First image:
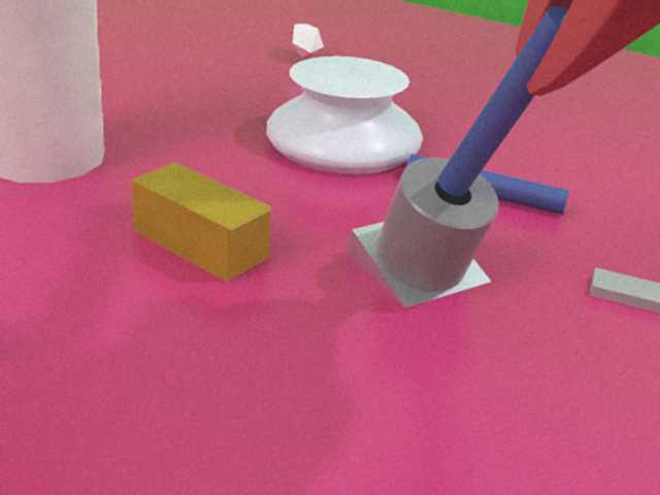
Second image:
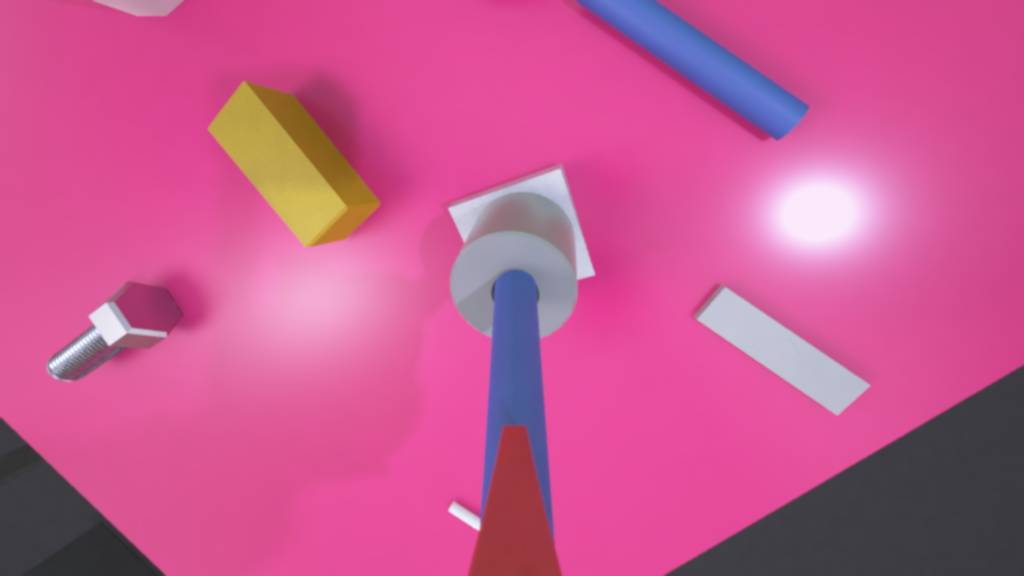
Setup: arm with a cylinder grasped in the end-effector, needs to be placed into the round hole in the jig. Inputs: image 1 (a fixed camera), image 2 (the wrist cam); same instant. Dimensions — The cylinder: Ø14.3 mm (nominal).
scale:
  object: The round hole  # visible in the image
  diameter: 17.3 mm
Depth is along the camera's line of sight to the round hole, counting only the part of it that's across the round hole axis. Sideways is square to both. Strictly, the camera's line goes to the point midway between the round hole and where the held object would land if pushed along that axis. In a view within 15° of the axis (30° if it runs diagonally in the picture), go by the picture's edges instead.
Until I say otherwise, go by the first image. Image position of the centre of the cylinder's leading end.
(452,184)
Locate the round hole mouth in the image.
(453,191)
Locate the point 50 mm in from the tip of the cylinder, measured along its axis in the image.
(507,103)
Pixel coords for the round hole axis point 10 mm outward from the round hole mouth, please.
(460,175)
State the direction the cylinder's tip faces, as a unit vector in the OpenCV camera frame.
[-0.33, 0.59, 0.74]
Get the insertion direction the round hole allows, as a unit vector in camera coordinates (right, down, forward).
[-0.22, 0.67, 0.71]
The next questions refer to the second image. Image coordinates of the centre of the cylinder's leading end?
(515,286)
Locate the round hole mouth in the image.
(515,294)
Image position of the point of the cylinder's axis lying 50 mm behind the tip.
(516,402)
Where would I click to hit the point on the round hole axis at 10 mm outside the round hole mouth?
(512,309)
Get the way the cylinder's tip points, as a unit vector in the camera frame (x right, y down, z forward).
[0.00, -0.58, 0.81]
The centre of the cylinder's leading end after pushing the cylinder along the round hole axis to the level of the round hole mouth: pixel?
(515,285)
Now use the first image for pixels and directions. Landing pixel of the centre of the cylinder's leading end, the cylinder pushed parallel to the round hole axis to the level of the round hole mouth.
(451,186)
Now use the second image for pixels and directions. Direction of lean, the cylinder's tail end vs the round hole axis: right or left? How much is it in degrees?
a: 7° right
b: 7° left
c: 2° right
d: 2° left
a
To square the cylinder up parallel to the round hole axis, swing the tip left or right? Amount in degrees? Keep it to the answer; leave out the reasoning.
right, 7°
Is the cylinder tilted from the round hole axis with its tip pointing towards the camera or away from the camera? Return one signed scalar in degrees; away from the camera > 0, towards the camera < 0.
-4
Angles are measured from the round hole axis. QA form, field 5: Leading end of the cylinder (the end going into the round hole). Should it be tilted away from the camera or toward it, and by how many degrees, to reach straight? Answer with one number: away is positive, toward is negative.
4°
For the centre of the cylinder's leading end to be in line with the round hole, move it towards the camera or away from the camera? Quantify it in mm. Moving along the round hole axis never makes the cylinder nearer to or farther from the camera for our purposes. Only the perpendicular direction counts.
away, 3.8 mm
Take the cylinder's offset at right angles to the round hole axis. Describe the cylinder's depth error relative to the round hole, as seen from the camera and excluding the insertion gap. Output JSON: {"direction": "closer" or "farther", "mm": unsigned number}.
{"direction": "closer", "mm": 3.8}
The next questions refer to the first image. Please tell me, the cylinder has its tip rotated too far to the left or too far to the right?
Too far to the left.
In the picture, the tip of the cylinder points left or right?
left
